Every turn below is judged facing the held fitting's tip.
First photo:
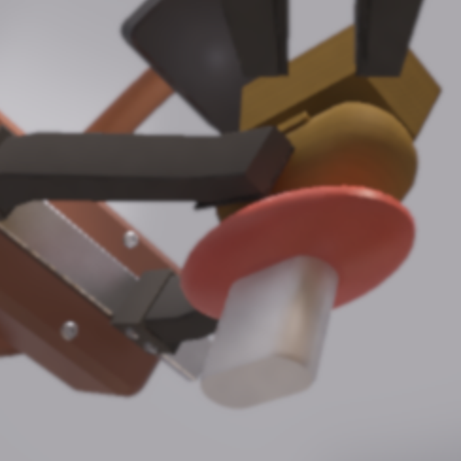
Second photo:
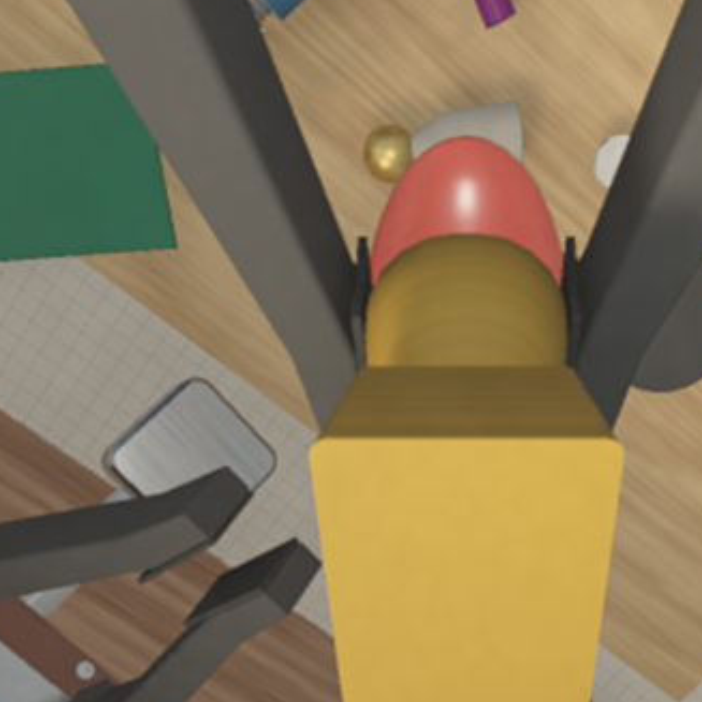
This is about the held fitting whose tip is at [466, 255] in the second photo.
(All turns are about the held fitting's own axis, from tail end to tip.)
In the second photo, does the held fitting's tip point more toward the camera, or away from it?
Away
